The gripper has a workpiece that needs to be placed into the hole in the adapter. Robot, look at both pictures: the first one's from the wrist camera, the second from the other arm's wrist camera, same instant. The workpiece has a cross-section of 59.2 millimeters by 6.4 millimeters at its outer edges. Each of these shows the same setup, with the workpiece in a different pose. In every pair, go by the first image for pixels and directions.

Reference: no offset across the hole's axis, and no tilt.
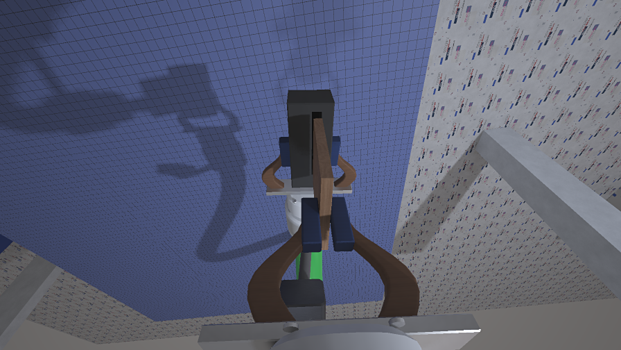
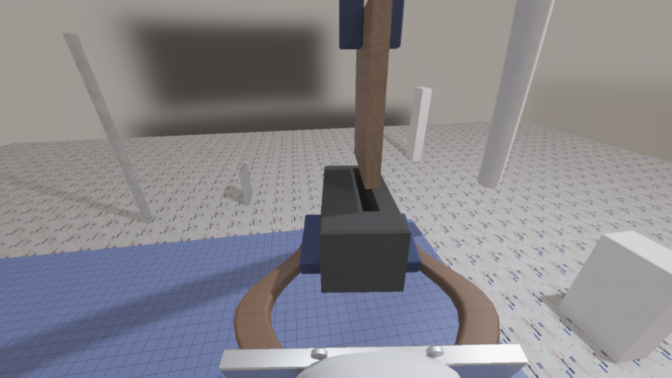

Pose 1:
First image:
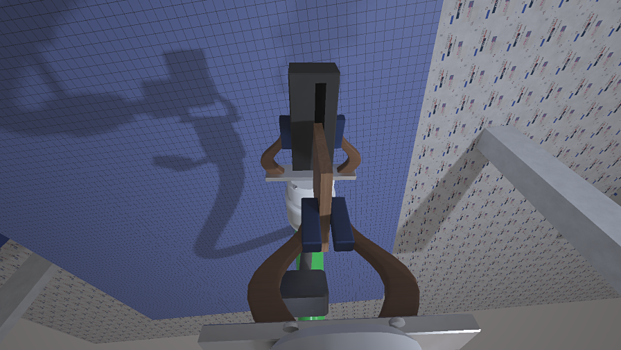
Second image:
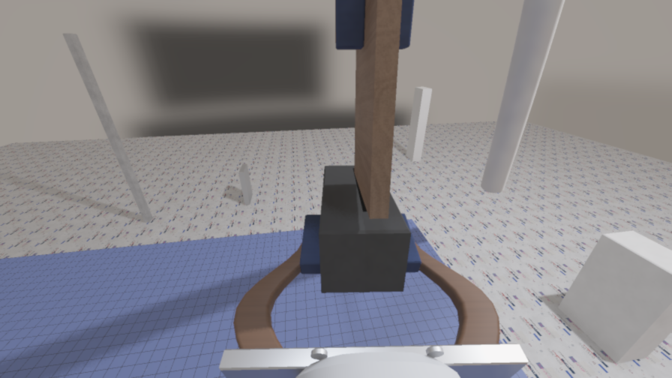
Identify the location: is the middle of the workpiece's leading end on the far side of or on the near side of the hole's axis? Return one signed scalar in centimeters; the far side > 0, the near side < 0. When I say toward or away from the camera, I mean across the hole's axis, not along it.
2.58
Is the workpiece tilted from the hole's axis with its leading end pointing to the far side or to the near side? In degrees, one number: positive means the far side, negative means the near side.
5
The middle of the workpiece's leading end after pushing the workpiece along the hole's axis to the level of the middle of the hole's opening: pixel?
x=316, y=152

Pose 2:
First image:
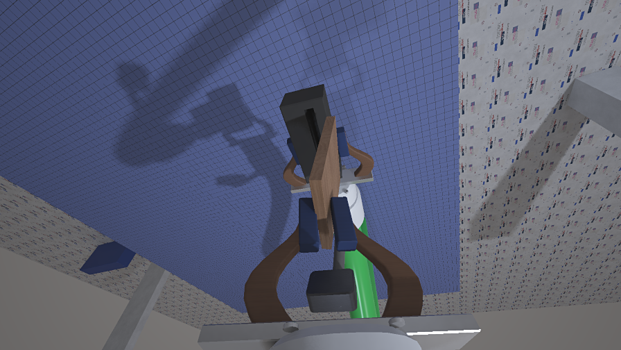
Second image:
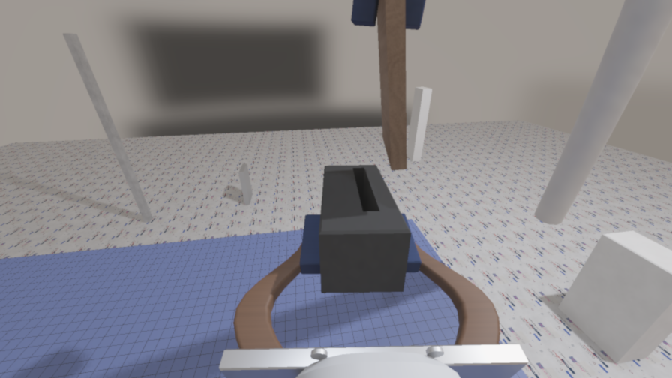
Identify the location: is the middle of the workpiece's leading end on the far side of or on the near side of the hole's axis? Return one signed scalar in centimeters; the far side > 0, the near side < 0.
-0.33
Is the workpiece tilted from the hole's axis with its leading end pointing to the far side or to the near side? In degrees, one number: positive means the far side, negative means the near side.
-1
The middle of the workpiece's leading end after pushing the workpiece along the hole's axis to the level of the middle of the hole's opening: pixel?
x=333, y=138

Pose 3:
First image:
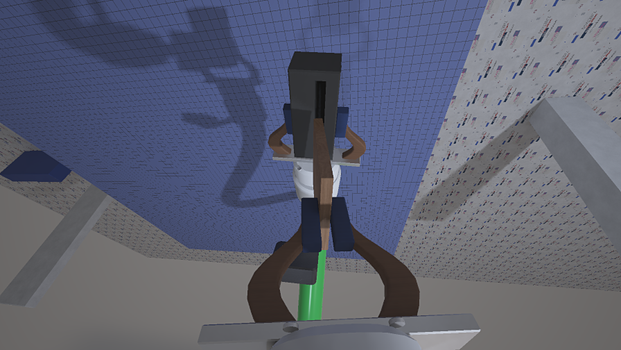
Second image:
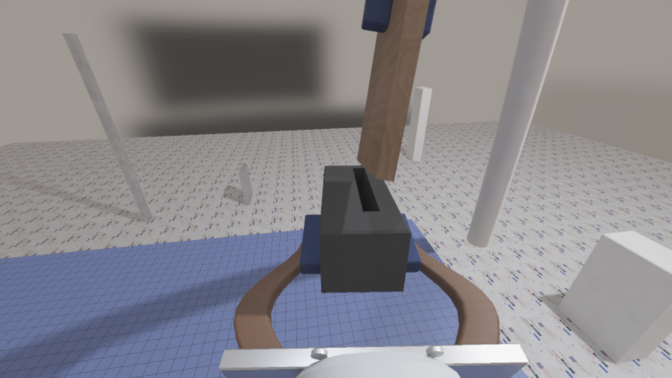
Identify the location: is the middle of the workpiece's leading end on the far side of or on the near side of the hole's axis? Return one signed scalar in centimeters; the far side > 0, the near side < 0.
2.13
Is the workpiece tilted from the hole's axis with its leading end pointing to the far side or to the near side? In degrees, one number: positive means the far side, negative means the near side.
12
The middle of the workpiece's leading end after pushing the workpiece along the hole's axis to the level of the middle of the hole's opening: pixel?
x=319, y=139

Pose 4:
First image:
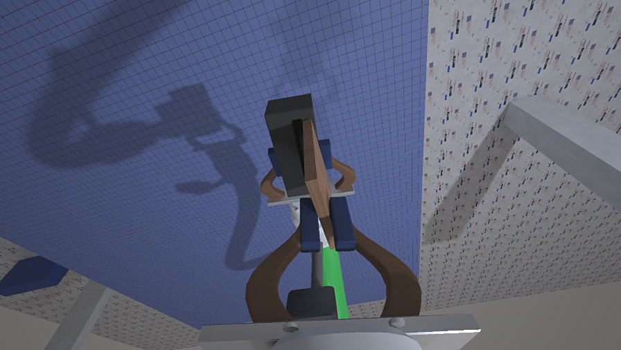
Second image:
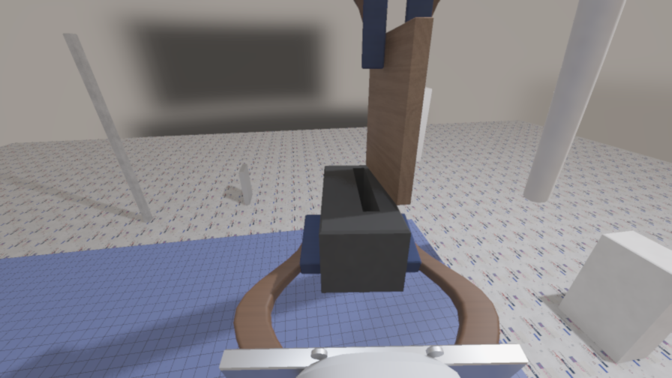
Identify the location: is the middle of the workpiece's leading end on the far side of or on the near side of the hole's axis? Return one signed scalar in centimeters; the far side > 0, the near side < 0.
-0.11
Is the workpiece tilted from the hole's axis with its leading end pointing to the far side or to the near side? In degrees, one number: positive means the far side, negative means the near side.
0
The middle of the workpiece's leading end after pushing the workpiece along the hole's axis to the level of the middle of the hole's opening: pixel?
x=316, y=151

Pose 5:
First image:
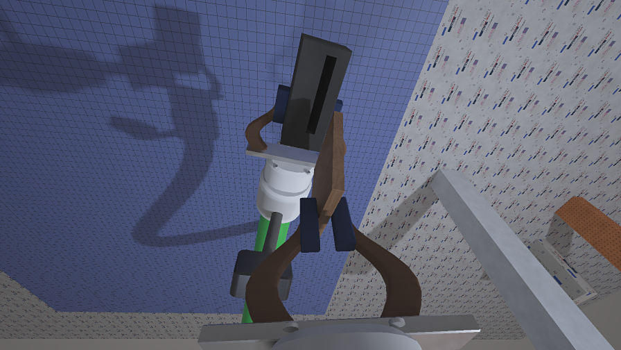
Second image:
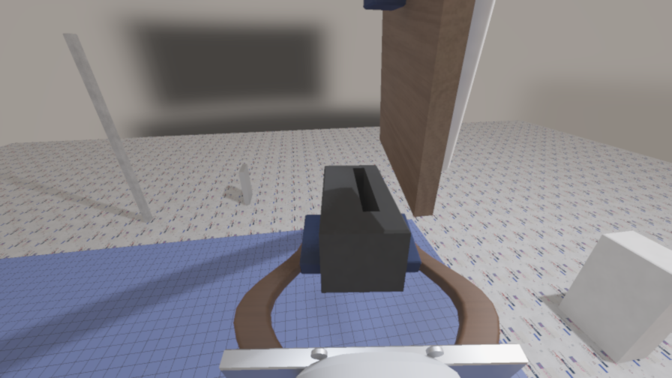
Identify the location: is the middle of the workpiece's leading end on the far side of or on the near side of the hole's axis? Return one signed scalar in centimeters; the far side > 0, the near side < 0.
2.98
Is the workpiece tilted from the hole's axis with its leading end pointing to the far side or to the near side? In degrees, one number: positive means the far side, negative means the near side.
-9
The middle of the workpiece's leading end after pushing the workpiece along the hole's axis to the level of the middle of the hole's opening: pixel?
x=324, y=133
